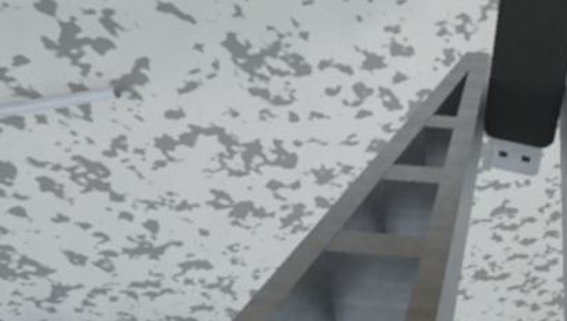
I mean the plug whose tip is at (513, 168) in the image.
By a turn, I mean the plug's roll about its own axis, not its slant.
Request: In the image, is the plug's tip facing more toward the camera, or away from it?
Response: Away
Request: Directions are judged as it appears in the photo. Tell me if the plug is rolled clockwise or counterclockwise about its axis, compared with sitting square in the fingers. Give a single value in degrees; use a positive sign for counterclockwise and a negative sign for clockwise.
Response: -7
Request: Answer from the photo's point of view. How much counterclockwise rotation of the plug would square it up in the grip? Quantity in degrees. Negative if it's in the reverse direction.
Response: 7
